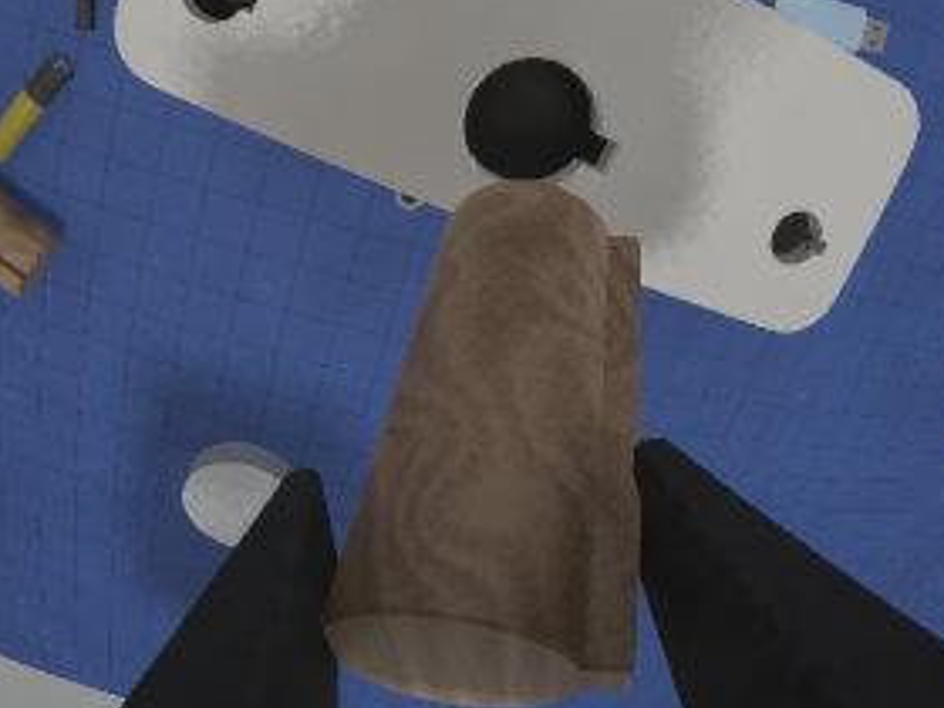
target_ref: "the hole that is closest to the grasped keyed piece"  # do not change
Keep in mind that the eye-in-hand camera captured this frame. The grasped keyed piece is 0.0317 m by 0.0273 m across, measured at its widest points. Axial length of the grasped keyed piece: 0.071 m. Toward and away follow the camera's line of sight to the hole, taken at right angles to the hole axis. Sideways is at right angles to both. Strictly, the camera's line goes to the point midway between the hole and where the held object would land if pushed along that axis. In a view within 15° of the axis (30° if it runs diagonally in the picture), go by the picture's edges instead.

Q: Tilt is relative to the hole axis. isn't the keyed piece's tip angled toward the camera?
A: yes

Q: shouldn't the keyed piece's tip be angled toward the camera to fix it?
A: no

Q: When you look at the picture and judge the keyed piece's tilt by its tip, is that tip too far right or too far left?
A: The tip is too far right.

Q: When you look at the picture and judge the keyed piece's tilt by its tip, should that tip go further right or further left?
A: The tip should go further left.

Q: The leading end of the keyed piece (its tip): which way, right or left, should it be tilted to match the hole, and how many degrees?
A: Left, 20°

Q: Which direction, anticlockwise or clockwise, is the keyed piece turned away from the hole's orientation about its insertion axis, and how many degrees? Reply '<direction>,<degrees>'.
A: anticlockwise,27

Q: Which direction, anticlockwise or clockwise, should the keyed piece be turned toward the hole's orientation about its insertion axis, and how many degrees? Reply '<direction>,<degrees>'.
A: clockwise,27

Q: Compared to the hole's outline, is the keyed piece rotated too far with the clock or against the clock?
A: against

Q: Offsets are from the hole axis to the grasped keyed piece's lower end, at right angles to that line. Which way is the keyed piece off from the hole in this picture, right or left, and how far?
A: Left, 11.0 mm

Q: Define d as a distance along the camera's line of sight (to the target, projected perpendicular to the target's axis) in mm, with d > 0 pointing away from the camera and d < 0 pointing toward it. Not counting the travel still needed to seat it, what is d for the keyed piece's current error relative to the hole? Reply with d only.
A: 8.4
